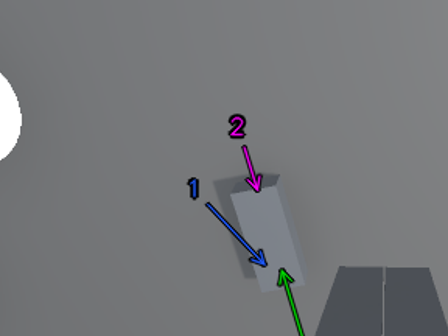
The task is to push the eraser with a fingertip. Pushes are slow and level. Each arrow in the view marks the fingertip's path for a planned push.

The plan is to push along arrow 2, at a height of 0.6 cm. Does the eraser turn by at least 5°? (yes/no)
no
